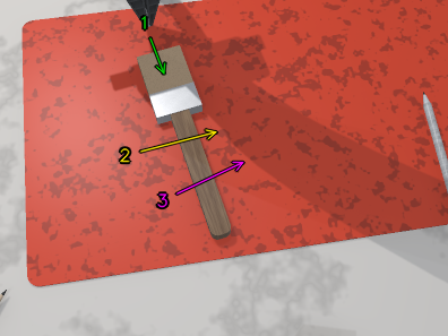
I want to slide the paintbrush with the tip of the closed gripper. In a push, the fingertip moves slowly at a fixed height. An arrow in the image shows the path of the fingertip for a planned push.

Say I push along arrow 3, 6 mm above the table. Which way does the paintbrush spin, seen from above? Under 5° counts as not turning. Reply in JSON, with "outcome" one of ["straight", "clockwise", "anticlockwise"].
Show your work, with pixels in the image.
The push goes from (176, 193) to (242, 162).
In the image, it goes mostly right.
The center of mass is at (182, 120).
The push's line passes below the center of mass.
Pushing right, below the center of mass, turns it counterclockwise.
Answer: {"outcome": "anticlockwise"}
